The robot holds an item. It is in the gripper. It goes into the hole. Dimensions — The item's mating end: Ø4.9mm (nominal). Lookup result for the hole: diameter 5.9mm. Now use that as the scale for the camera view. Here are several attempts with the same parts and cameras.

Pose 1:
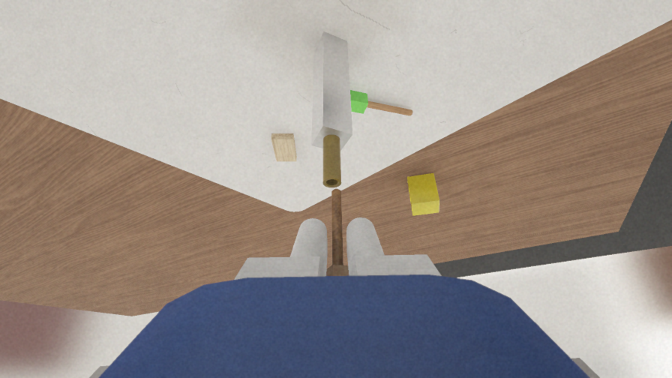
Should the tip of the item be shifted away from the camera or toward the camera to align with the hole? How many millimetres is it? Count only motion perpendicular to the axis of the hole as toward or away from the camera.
Toward, 3.4 mm

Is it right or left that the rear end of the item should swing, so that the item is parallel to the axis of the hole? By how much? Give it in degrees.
0 degrees
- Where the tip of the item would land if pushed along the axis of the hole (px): (336, 186)

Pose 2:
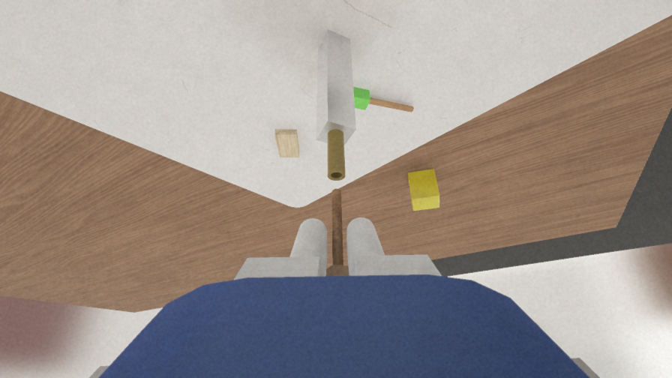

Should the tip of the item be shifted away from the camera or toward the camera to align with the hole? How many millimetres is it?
Away, 0.1 mm

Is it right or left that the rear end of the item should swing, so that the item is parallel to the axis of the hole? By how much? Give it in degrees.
0 degrees
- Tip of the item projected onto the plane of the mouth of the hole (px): (336, 175)
